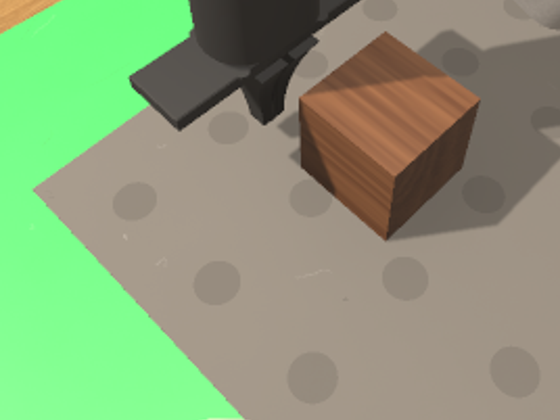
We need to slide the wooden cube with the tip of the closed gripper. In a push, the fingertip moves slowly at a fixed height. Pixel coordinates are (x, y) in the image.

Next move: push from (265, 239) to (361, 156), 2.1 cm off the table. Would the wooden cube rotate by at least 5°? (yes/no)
no
